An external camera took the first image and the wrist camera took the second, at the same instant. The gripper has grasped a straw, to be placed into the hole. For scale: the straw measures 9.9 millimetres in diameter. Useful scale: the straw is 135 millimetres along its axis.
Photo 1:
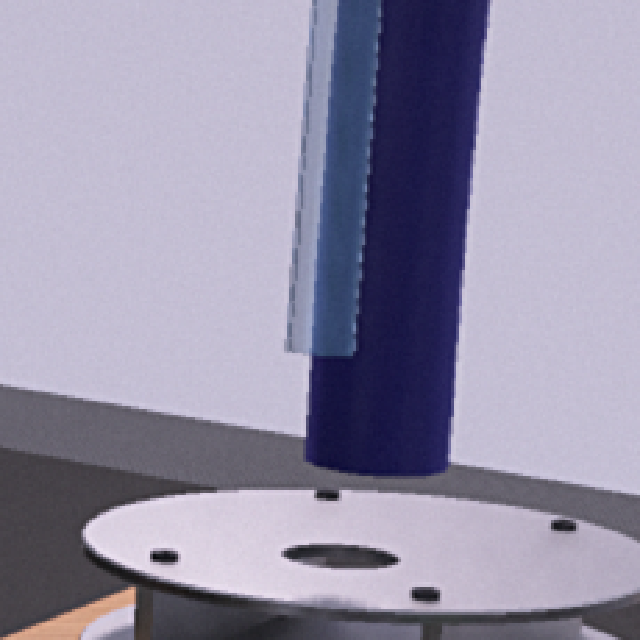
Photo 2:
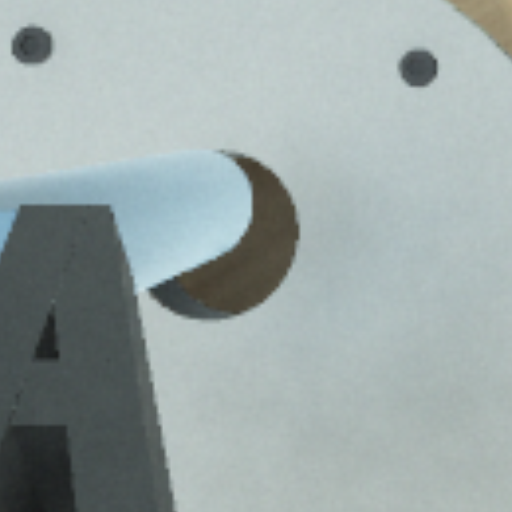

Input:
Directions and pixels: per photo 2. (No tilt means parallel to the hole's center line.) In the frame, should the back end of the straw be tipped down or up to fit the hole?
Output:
up

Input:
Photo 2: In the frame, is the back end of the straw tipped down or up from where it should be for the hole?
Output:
down

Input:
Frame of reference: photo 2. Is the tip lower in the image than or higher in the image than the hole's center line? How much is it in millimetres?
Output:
higher, 2.6 mm

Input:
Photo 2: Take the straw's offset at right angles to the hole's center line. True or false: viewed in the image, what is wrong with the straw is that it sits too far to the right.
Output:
True

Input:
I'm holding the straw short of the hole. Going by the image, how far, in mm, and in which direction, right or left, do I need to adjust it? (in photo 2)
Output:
4.1 mm, left

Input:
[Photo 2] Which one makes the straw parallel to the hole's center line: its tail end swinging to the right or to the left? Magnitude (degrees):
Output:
left, 0.3 degrees

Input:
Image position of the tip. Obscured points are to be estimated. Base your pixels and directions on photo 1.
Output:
(319, 353)

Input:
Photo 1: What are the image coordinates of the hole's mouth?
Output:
(340, 556)

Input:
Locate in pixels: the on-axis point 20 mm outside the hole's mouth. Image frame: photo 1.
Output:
(348, 421)

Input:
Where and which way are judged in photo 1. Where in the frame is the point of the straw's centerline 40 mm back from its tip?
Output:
(341, 70)

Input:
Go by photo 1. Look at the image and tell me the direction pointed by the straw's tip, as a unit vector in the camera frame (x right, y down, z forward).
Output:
[-0.07, 0.98, 0.16]

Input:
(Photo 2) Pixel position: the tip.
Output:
(196, 204)

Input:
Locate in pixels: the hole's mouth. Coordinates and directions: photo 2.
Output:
(213, 234)

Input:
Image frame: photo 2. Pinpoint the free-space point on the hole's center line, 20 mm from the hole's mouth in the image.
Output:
(171, 234)

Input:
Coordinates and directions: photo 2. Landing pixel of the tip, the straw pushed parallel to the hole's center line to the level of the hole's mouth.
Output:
(255, 209)

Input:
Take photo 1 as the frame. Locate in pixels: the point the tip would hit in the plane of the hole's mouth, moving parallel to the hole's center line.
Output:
(308, 556)
